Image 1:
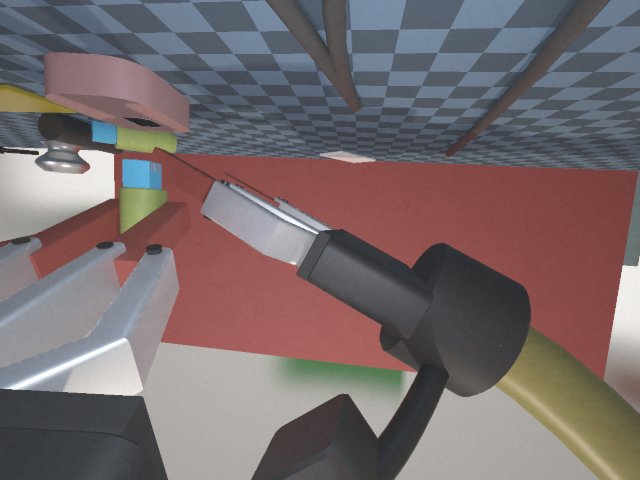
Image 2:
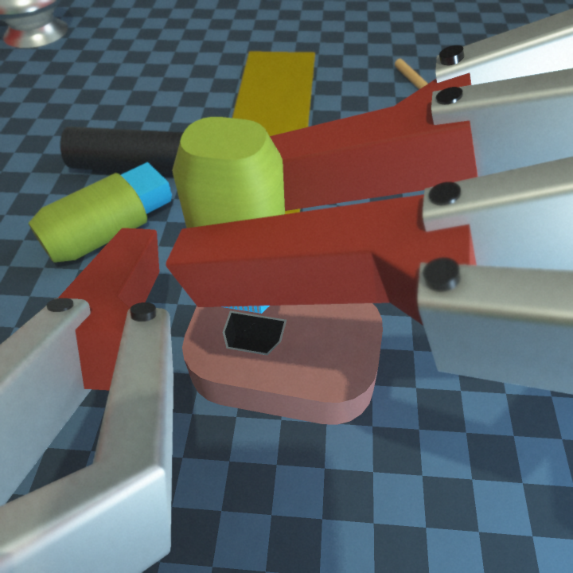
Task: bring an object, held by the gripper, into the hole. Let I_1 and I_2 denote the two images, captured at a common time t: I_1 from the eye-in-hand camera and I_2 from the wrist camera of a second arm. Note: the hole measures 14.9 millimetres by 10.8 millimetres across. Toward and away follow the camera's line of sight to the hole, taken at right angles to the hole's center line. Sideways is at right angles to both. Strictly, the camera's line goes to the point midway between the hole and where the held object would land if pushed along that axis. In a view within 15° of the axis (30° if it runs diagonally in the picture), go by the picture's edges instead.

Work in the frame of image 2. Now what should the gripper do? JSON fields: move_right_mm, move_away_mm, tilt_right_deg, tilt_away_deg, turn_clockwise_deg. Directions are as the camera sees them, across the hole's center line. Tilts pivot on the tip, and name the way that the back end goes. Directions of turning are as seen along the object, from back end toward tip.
{"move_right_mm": 0.0, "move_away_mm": -0.2, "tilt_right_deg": 0, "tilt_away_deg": 0, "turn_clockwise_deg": 0}
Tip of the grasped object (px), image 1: (144, 161)
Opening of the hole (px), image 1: (144, 122)
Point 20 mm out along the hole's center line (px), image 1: (144, 169)
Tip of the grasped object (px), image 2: (246, 294)
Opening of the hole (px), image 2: (252, 333)
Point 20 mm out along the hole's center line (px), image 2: (245, 285)
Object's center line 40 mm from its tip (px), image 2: (226, 158)
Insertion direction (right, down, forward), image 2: [0.02, 0.62, 0.78]
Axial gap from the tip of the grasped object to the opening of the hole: 16.6 mm
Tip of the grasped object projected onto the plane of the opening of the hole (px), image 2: (252, 332)
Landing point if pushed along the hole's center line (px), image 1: (143, 122)

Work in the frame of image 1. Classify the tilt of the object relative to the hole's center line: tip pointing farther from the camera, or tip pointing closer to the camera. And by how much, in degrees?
0.0 degrees
